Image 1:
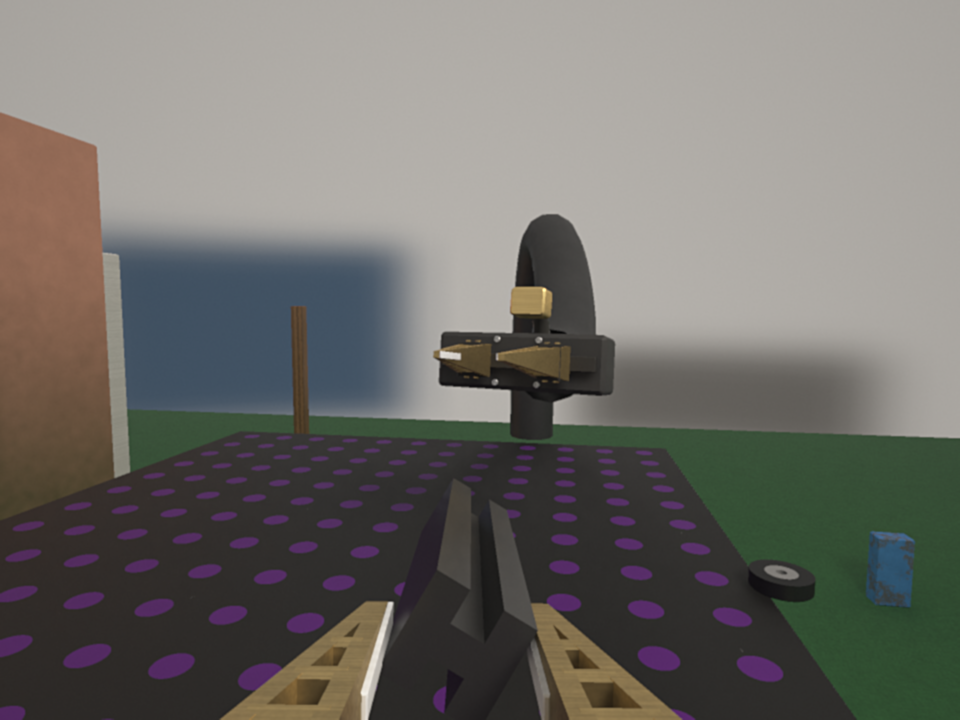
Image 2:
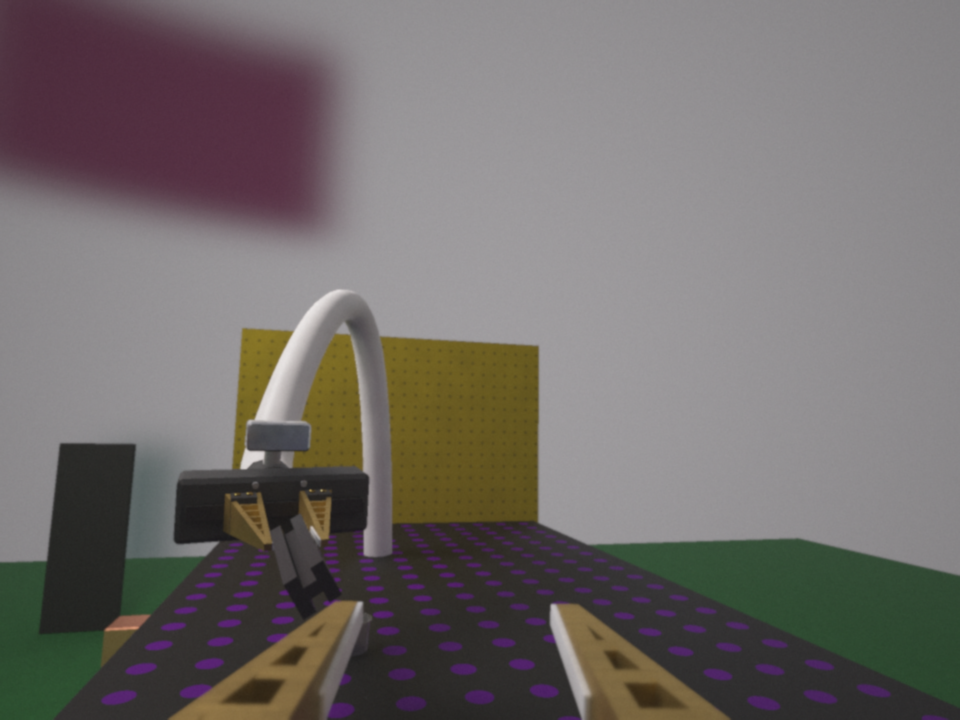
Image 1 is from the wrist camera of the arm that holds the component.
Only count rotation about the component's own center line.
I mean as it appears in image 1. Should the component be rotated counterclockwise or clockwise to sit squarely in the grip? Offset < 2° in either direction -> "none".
Counterclockwise
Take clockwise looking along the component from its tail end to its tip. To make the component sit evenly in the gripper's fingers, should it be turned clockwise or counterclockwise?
Counterclockwise
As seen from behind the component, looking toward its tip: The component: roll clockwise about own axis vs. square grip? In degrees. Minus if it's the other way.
30
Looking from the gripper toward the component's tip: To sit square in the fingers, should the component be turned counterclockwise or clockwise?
Counterclockwise
